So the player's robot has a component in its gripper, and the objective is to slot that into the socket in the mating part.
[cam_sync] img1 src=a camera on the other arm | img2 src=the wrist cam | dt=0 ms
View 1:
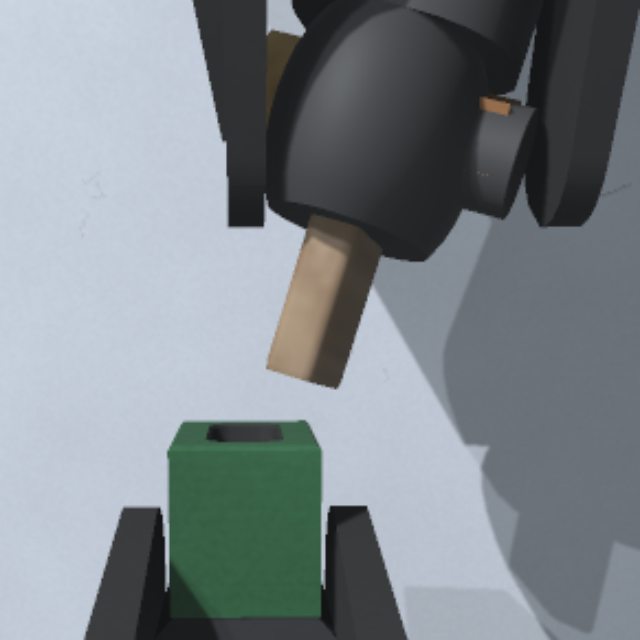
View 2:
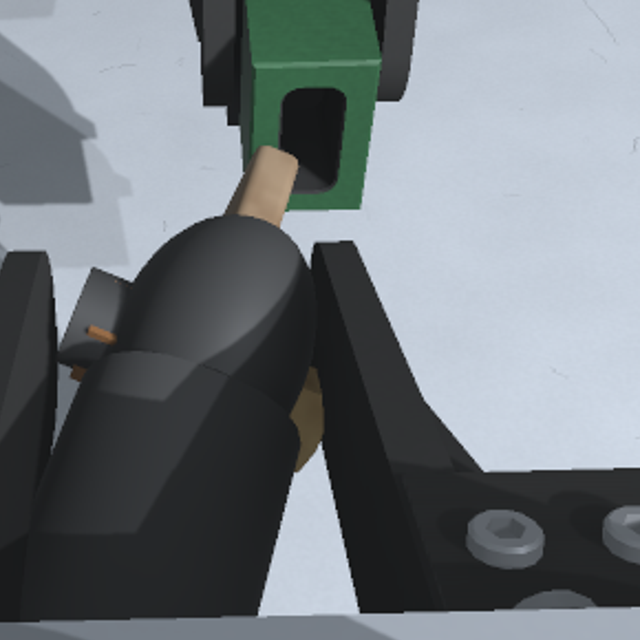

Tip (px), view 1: (303, 379)
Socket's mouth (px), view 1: (244, 432)
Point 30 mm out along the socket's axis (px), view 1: (243, 120)
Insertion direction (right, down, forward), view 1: [0.00, 0.98, 0.20]
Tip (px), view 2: (260, 187)
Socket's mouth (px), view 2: (310, 143)
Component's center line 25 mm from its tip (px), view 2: (204, 361)
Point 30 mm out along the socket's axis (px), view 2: (337, 348)
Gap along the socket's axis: 5 mm
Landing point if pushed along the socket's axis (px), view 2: (258, 157)
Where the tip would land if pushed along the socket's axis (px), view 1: (303, 429)
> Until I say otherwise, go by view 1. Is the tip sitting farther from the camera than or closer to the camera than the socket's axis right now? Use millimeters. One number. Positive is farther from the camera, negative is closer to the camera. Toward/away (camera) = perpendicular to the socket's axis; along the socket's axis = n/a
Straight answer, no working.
2
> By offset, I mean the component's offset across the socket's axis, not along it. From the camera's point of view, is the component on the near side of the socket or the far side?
The far side.
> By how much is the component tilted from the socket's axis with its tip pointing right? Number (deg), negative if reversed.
-17
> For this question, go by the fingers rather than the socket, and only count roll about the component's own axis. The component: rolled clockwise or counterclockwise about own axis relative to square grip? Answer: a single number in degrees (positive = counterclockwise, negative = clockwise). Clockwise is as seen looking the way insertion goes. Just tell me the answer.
-17
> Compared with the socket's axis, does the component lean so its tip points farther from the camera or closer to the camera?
Closer
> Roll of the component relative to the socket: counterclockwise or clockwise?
Clockwise
